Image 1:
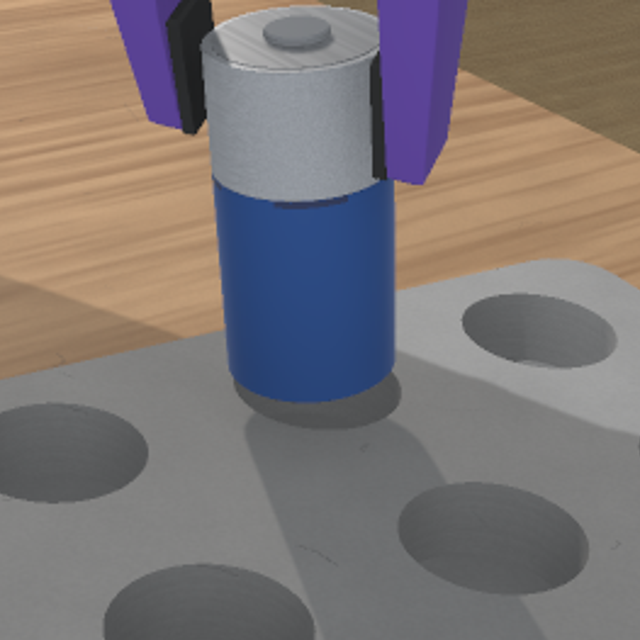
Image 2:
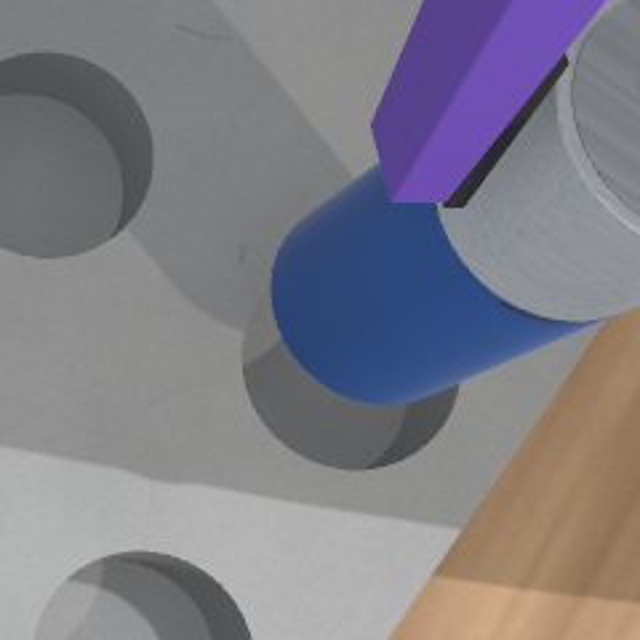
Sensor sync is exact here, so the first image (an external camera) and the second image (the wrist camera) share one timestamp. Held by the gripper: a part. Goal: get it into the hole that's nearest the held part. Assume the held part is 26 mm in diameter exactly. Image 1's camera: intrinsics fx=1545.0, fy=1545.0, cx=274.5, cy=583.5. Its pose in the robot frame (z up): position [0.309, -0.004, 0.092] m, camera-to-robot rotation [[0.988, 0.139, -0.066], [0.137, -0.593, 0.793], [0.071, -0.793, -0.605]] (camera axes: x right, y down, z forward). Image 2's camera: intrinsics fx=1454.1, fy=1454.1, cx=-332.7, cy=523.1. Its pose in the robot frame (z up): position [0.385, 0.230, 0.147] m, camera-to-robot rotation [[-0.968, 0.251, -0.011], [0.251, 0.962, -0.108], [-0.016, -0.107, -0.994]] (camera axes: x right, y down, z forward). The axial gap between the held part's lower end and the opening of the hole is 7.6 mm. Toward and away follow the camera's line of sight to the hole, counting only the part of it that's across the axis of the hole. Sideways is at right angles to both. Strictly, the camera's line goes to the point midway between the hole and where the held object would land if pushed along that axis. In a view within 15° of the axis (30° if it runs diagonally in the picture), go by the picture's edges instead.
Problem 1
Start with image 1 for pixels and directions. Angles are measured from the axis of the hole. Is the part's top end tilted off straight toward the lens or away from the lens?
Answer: Toward the lens, 1.8 degrees.

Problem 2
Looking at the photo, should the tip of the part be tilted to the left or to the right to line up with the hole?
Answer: To the left.

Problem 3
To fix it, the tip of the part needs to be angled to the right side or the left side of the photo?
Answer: It needs to be angled to the left side.

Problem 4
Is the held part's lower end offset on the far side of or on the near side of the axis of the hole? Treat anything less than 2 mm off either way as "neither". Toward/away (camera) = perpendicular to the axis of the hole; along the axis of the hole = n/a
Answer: near side

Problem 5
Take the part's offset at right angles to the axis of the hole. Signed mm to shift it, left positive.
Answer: -1.3 mm

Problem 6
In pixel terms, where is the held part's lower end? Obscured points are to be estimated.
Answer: (311, 359)

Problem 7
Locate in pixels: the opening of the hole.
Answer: (317, 385)

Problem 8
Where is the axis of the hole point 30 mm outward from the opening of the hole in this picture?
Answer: (335, 209)

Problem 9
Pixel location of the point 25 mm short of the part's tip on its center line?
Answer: (304, 209)

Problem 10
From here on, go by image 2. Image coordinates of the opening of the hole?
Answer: (351, 362)

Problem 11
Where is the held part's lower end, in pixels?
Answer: (372, 301)

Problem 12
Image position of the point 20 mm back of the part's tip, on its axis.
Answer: (479, 240)

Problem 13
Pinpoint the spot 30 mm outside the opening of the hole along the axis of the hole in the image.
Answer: (481, 300)

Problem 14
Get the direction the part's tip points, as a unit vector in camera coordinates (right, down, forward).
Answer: [-0.09, 0.17, 0.98]

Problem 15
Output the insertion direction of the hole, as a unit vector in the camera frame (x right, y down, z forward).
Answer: [0.02, 0.11, 0.99]

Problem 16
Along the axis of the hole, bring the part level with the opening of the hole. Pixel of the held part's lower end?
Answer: (344, 316)

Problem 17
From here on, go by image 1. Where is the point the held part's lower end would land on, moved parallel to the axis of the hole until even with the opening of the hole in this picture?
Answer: (307, 402)
